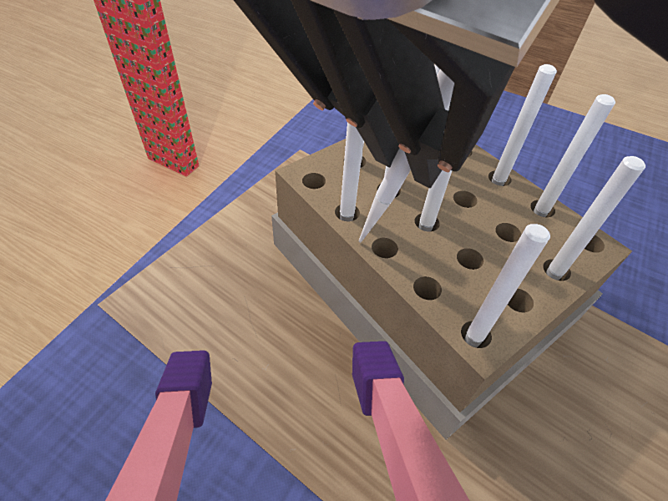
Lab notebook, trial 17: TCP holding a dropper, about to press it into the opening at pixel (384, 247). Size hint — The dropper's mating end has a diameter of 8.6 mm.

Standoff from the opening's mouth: 1.3 mm
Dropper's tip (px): (360, 241)
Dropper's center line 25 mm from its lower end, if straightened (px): (364, 210)
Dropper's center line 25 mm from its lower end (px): (373, 216)
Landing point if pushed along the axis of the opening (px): (359, 243)
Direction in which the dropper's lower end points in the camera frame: [-0.23, 0.50, 0.83]
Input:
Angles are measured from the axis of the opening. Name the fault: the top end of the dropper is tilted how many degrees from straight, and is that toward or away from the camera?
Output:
5.5 degrees toward the camera
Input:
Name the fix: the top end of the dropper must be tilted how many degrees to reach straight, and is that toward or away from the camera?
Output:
5.5 degrees away from the camera
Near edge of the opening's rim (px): (383, 258)
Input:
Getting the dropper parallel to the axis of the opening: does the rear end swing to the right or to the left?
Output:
Left
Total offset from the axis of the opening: 14.2 mm
